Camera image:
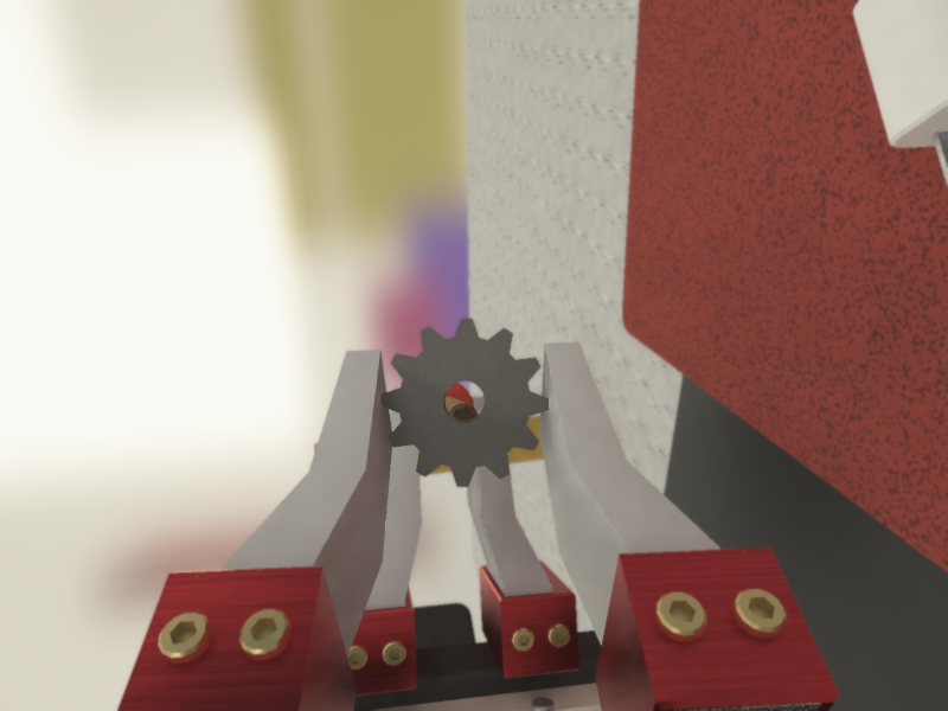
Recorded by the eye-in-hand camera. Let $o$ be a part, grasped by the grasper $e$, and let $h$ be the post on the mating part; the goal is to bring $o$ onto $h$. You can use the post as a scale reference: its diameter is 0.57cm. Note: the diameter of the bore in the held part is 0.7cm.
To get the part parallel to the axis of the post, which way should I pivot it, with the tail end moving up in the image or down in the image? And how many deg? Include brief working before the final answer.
Leading end at [464, 400]
10 mm back along its center line: [464, 402]
If it were straight, that would be at [473, 404]
The difference has a component of 2.0 px up in the image
At about 6.11 px/mm, that's 2.0 / 6.11 = 0.3 mm
Its tail end leans asin(0.3 / 10) = 2° that way, so its leading end points down in the image
So: down, 2°
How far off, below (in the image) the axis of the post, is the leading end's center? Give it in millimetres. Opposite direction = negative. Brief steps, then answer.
Leading end at [464, 400], post at [463, 419]
Gap along the axis ≈ 2.1 mm
Pushed straight on, it lands at [463, 400]
Its miss has a component of 19.2 px up in the image
Scale that way ≈ 5.49 px/mm
Offset = 19.2 / 5.49 = 3.5 mm
So: -3.5
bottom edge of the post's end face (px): [463, 431]
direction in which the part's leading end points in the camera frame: [-0.01, 0.04, 1.00]
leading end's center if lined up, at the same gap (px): [465, 420]
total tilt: 8°
